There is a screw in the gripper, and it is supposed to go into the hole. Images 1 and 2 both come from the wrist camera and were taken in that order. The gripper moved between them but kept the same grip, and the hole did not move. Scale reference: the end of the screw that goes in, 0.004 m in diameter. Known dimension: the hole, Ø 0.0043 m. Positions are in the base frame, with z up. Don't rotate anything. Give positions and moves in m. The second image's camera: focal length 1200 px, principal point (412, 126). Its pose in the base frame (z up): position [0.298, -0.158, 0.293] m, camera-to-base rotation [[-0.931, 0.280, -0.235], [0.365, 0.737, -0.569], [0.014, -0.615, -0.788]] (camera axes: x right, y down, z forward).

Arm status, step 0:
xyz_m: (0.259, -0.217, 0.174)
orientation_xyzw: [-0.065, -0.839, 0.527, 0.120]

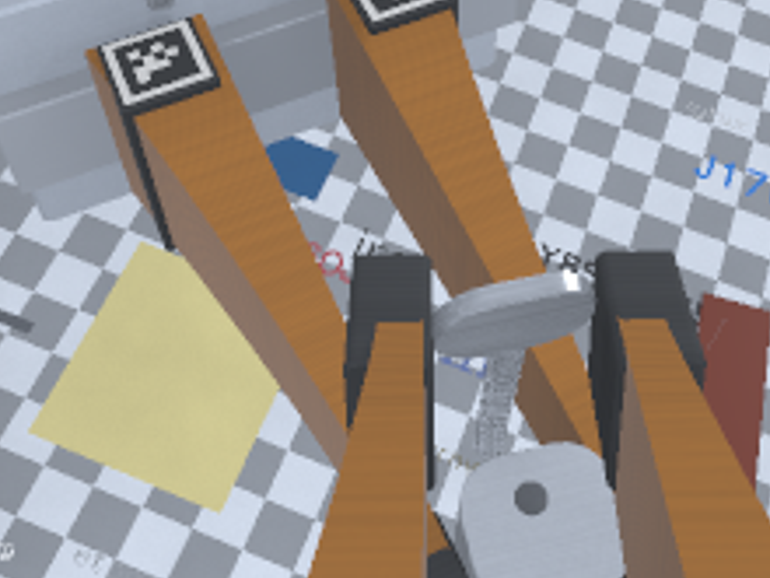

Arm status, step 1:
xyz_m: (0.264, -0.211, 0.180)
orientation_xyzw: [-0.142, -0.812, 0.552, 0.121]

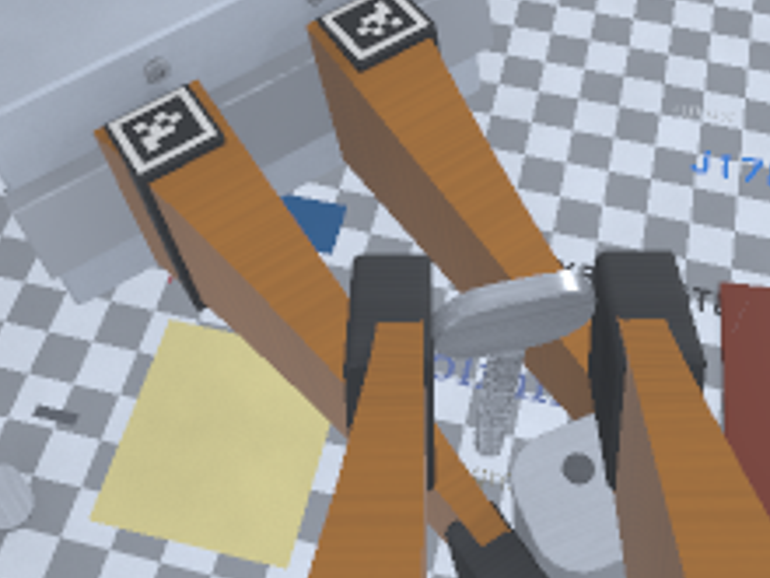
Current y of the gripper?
-0.211

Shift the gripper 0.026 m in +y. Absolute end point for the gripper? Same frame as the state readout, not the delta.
(0.264, -0.185, 0.180)
